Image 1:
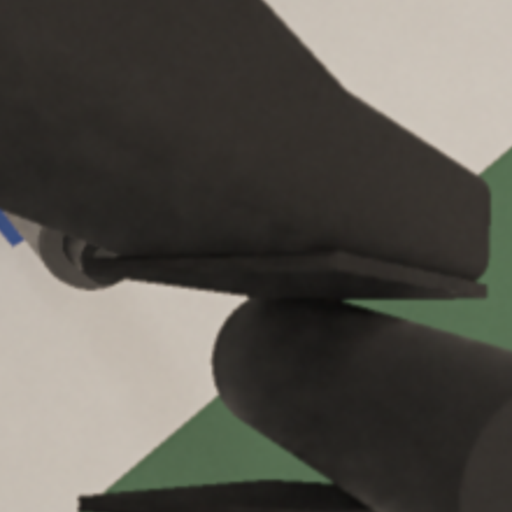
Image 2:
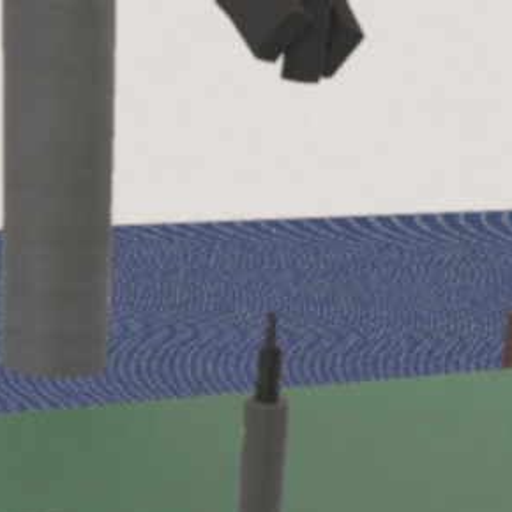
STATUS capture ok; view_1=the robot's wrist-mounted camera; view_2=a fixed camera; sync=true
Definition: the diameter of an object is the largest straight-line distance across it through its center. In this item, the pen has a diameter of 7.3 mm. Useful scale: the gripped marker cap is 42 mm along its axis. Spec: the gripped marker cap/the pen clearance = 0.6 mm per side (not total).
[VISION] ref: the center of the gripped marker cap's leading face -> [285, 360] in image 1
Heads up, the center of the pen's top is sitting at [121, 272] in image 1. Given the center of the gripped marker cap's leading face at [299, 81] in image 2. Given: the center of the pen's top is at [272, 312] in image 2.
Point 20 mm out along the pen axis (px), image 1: [151, 298]
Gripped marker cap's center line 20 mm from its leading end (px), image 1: [388, 408]
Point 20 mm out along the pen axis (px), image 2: [277, 243]
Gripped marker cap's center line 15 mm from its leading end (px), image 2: [307, 26]
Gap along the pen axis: 66.1 mm
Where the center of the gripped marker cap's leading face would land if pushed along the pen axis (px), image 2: [283, 312]
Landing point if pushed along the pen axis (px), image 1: [134, 249]
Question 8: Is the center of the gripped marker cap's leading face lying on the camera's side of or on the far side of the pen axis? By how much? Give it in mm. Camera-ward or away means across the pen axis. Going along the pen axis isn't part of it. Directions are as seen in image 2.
0.9 mm to the far side
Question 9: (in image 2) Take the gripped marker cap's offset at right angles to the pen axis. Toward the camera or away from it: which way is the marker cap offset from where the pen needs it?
Away
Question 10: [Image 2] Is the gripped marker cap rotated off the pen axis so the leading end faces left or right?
Left
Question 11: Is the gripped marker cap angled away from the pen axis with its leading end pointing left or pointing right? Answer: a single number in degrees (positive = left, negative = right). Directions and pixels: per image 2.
4
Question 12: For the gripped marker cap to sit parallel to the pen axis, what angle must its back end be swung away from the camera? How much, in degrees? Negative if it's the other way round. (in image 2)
-1
